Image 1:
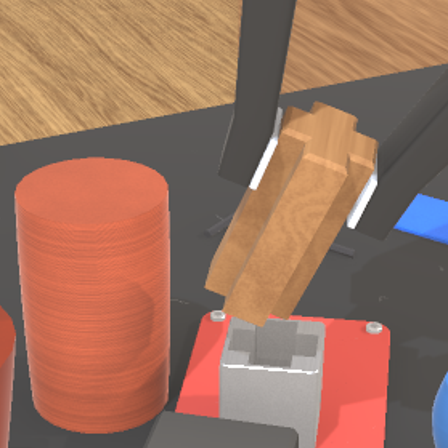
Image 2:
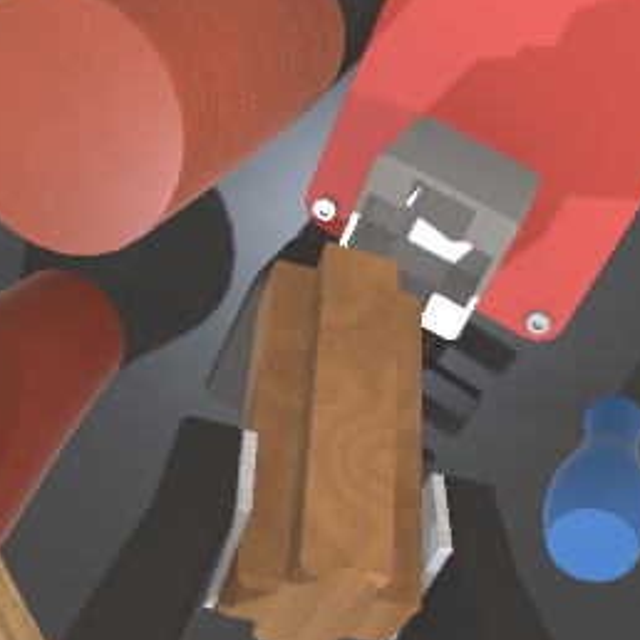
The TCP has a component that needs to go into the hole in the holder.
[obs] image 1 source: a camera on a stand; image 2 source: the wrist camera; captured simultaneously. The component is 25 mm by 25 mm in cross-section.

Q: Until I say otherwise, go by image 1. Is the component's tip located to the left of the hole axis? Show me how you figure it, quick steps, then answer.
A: Tip at x=247, y=293, hole at x=273, y=342
Gap along the axis ≈ 18.9 mm
Pushed straight in, it lands at x=246, y=349
Its miss has a component of 26.9 px to the left
Scale that way ≈ 3.46 px/mm
Offset = 26.9 / 3.46 = 7.8 mm
So: yes
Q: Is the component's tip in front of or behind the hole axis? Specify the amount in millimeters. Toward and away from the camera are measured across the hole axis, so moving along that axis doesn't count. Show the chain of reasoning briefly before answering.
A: Image 1: tip at x=247, y=293, hole at x=273, y=342
Image 2: tip at x=339, y=297, hole at x=418, y=251
Let g be the gap along the axis, d the offset away from image 1's camera, and s the offset to the right in image 1
s ≈ -7.8 mm
In image 1 it looks 13.7 mm out along the axis: 0.85 g + 0.53 d + 0.01 s = 13.7
In image 2 it looks 14.0 mm out along the axis: 0.46 g - 0.87 d - 0.19 s = 14.0
Solving: g = 18.9 mm, d = -4.4 mm
So: in front, 4.4 mm
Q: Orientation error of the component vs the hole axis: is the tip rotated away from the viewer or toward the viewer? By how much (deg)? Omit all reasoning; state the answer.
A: away, 14 deg
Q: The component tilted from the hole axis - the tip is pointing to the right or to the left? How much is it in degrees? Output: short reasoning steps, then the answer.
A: Tip at x=247, y=293
50 mm back along its center line: x=317, y=161
If it were straight, that would be at x=251, y=127
The difference has a component of 66.5 px to the right
At about 3.9 px/mm, that's 66.5 / 3.9 = 17.1 mm
Its back end leans asin(17.1 / 50) = 20° that way, so its tip points to the left
So: left, 20 deg
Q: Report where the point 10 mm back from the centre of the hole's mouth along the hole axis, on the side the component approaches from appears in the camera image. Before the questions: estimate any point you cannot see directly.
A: x=274, y=313
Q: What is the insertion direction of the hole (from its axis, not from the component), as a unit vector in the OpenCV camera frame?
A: [0.02, 0.84, 0.54]
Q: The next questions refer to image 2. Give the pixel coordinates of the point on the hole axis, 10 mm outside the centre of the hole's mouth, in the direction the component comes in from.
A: x=403, y=272
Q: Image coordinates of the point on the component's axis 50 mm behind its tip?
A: x=321, y=555
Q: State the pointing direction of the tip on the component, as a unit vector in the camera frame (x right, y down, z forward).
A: [0.06, -0.85, 0.53]
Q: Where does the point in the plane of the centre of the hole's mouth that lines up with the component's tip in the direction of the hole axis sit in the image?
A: x=372, y=254
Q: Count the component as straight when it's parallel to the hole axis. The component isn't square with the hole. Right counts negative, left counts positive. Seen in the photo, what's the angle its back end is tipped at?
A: -16°
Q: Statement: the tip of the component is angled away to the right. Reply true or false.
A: false
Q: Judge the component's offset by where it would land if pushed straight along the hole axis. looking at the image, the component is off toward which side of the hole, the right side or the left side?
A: the left side
